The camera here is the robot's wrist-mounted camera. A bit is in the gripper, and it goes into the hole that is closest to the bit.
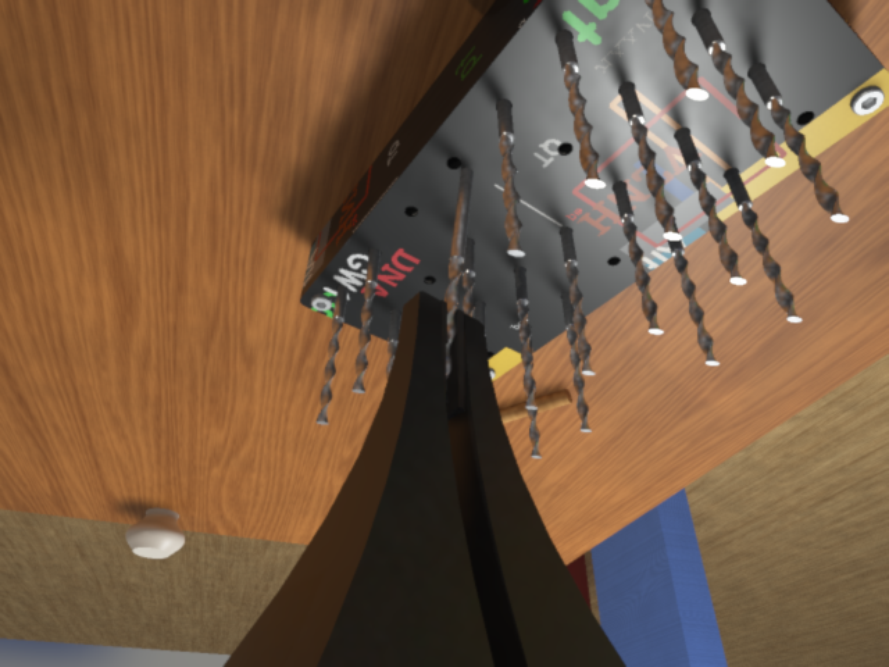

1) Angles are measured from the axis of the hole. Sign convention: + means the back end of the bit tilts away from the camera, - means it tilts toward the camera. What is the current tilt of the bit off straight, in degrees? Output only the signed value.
+6

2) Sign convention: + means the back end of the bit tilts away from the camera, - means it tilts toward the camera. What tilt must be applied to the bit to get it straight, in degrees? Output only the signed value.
-6

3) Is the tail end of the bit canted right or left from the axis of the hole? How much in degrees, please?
5 degrees left

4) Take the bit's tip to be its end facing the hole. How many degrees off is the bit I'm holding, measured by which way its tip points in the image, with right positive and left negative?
5°

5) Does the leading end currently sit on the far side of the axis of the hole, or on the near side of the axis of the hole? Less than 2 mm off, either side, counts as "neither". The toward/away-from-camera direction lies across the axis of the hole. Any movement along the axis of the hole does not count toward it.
neither

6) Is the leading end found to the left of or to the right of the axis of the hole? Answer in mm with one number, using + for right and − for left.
3.1
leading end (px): (467, 171)
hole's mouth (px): (453, 163)
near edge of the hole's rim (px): (453, 156)
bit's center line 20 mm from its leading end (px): (459, 238)
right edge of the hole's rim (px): (461, 163)
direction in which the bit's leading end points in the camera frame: [0.10, -0.85, 0.52]
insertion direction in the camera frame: [0.01, -0.79, 0.61]
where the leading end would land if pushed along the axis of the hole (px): (467, 168)
